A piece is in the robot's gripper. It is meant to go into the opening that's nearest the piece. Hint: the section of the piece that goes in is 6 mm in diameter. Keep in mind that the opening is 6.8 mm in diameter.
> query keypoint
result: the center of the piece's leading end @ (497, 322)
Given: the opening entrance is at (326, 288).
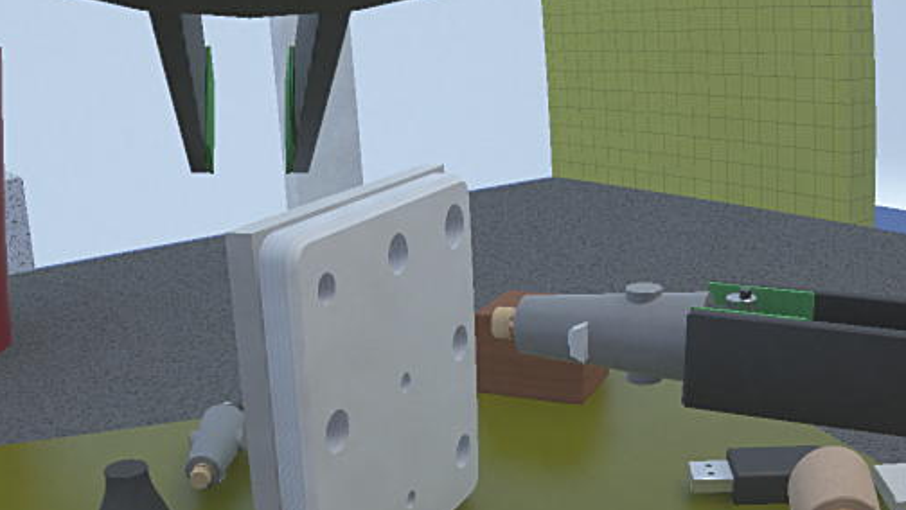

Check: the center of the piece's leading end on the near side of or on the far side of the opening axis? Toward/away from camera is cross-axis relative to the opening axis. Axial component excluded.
far side
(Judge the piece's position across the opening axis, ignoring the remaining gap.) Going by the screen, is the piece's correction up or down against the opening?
The correction is up on the screen.
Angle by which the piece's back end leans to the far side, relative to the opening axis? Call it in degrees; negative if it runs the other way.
-1
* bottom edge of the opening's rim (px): (325, 305)
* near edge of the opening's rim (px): (317, 287)
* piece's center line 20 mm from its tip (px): (596, 330)
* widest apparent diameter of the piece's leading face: 31 px
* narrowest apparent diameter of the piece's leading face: 12 px
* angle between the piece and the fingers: 2 degrees
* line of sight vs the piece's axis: 68 degrees
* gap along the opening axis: 35.6 mm
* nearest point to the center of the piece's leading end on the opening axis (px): (488, 301)
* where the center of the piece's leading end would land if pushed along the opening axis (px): (338, 307)
